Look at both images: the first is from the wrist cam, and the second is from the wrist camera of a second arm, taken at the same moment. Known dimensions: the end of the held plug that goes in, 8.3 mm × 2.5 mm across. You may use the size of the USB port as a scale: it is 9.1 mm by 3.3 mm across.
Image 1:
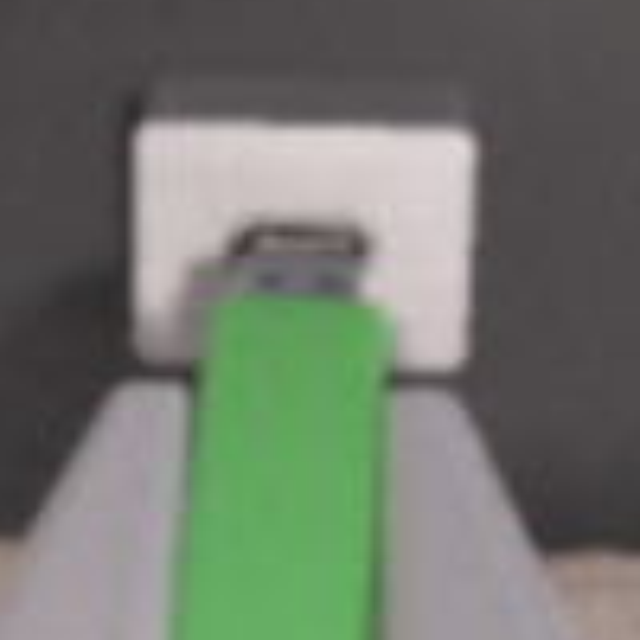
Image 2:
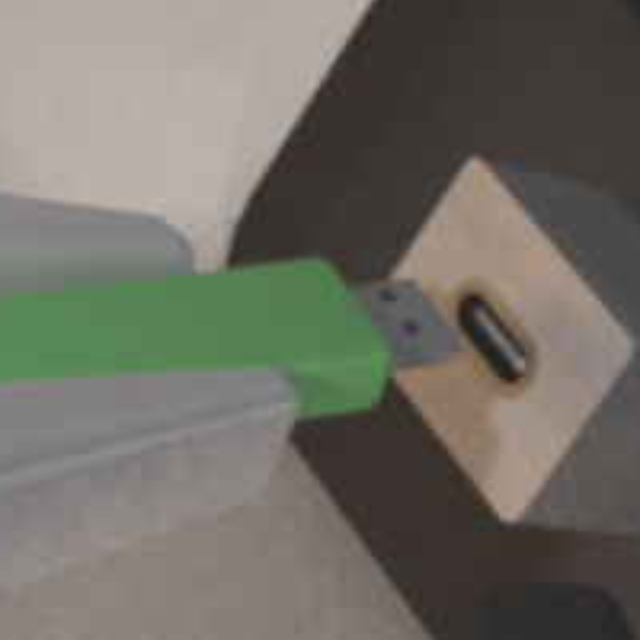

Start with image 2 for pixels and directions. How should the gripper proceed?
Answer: Tilt the held plug's tail end 15.1° toward the top of the picture and 11.8° nearer to the camera, pivoting on its tip. Move the held plug 0.6 mm toward the bottom of the picture. Then push it straight in.
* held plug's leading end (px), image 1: (301, 266)
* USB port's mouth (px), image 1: (302, 247)
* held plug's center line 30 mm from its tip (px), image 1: (279, 569)
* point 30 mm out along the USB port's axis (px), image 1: (297, 396)
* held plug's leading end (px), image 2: (433, 319)
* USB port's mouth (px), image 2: (491, 337)
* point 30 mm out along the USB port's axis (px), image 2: (182, 284)
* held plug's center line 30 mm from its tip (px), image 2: (56, 372)
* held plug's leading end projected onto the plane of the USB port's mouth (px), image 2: (496, 330)
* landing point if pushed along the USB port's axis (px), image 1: (302, 238)
